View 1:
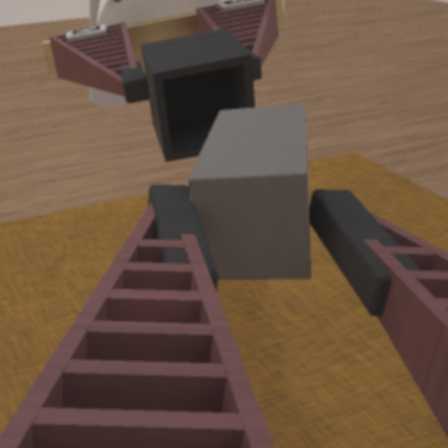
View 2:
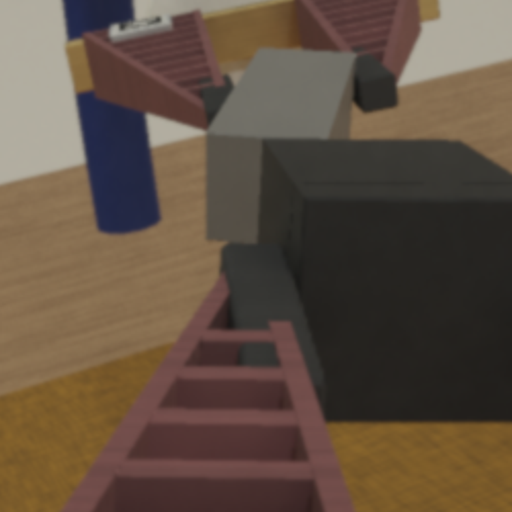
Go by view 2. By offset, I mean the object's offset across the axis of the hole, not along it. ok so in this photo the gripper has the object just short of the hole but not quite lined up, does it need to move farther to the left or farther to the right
farther to the right
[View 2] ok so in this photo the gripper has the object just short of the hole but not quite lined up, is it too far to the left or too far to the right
too far to the left
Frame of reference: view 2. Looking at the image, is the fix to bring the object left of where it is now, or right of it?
The fix is to bring it right.
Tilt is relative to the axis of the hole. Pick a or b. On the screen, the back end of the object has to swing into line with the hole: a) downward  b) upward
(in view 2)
a
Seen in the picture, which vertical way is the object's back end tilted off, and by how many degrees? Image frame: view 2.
Up, 9°
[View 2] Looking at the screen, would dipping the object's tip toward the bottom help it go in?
No
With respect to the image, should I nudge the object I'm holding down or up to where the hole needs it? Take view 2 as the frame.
up
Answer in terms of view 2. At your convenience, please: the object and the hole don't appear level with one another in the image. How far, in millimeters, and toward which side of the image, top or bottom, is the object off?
Toward the bottom, 1.0 mm
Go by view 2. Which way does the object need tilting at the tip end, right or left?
Right
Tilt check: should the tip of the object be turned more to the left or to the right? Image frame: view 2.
right
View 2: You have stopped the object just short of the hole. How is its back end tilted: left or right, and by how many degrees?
Right, 17°
